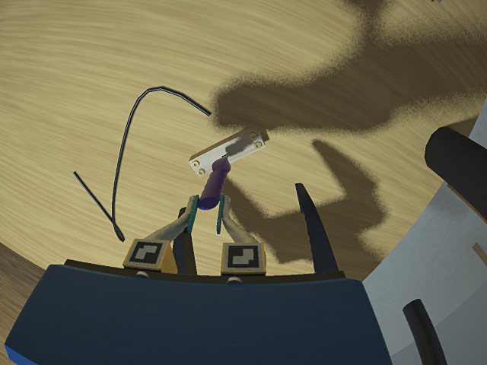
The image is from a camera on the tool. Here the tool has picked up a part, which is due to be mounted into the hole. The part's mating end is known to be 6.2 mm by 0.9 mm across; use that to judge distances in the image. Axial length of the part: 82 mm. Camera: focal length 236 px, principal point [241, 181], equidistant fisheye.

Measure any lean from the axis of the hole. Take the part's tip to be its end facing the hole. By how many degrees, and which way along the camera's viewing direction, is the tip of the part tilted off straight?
2.5° away from the camera
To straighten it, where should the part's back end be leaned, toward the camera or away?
It should be leaned away from the camera.
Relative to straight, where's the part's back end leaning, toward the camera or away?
It's leaning toward the camera.
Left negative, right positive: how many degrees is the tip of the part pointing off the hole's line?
4.4°
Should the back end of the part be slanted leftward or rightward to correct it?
It should be slanted rightward.
